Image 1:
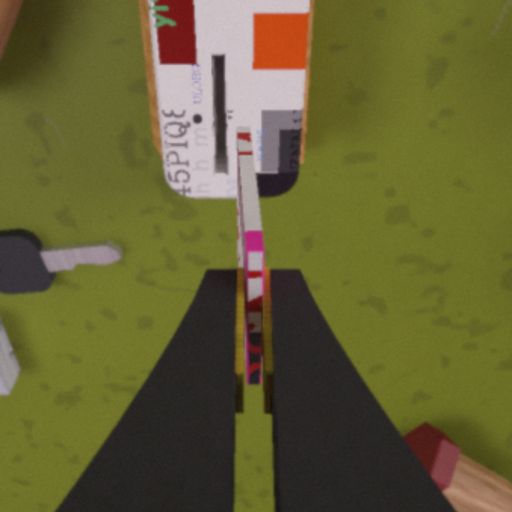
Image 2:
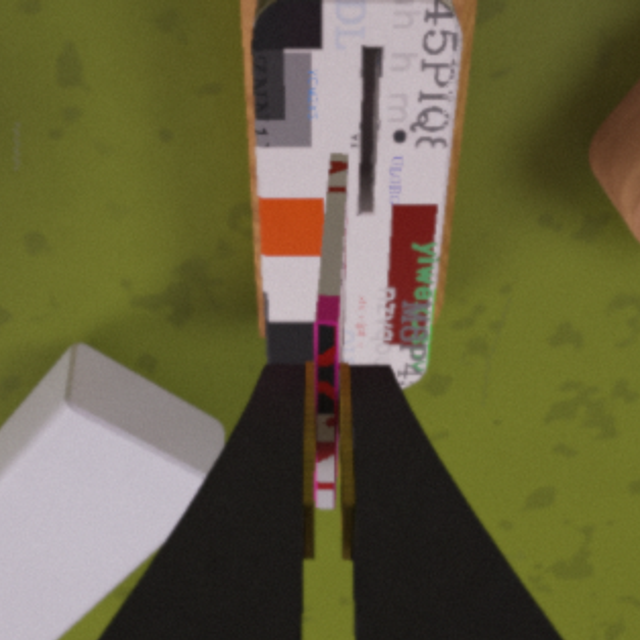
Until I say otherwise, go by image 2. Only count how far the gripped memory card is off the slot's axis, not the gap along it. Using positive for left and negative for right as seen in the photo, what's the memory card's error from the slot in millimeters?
+5 mm
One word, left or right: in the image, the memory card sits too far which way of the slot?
left
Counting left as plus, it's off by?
5 mm
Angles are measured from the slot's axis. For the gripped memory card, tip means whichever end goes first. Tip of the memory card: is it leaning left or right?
Right.
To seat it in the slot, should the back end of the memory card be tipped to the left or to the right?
right
